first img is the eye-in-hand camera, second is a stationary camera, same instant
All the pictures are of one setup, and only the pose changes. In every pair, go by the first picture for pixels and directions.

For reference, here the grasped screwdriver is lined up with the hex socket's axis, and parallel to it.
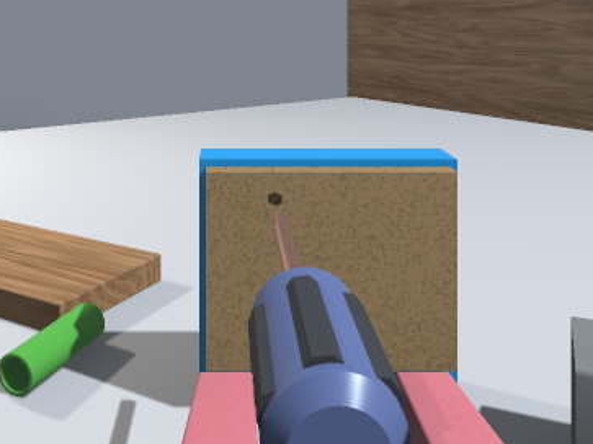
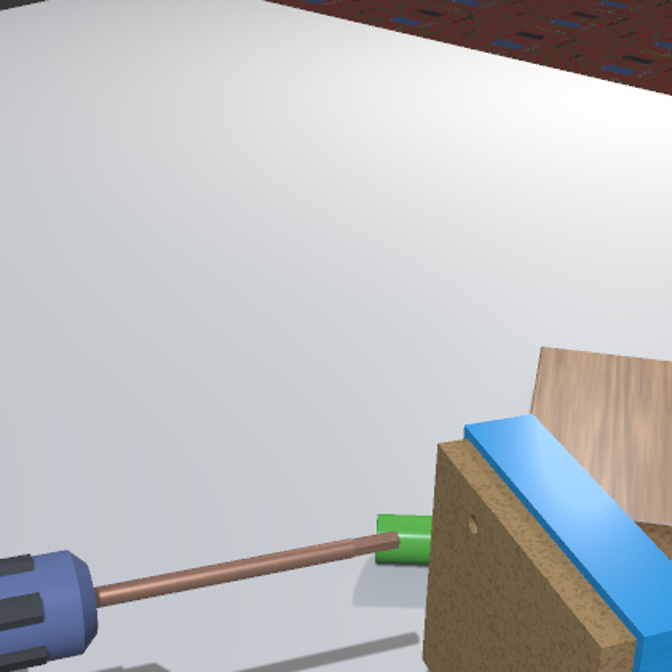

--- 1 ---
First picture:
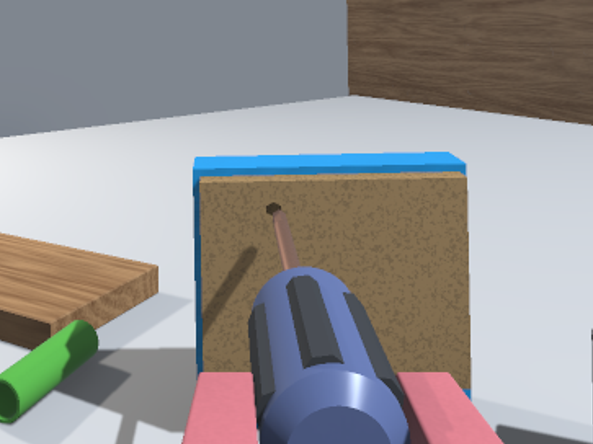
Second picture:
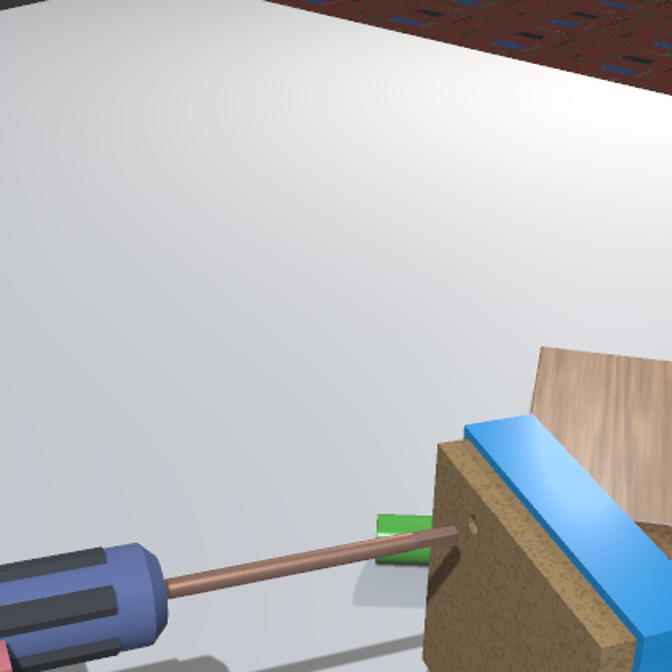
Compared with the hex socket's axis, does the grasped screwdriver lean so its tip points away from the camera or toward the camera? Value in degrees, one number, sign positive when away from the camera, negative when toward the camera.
0
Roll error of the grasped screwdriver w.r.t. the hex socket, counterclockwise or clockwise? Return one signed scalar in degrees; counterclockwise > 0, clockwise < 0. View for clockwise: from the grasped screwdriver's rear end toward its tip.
-1
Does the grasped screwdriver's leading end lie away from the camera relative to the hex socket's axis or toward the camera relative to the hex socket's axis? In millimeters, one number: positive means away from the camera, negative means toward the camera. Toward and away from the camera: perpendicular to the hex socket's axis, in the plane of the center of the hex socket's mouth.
0.7

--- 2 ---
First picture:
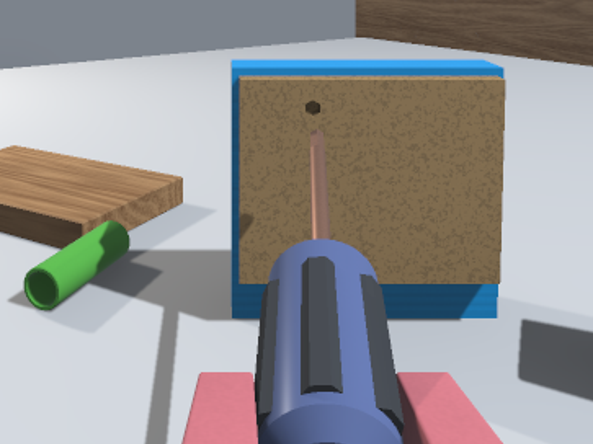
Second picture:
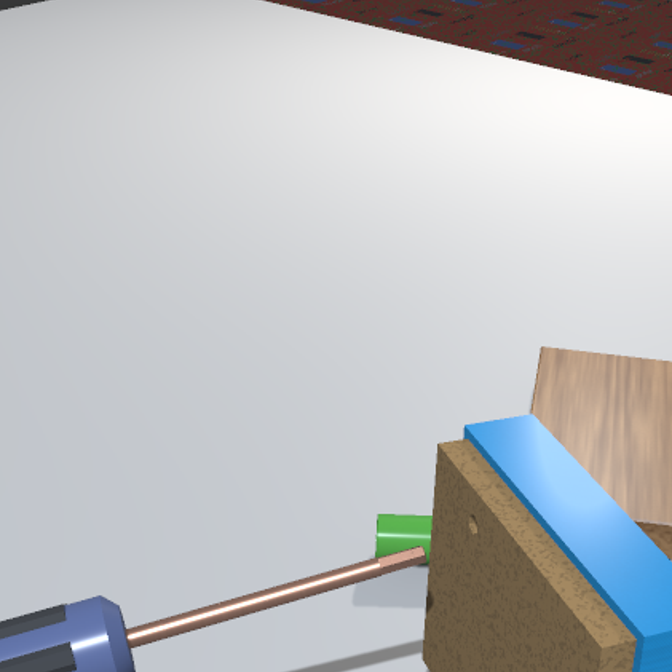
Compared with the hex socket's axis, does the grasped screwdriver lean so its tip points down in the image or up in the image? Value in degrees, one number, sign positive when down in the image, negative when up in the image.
-11
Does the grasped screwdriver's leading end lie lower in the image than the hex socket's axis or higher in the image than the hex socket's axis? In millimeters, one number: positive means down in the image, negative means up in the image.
5.1
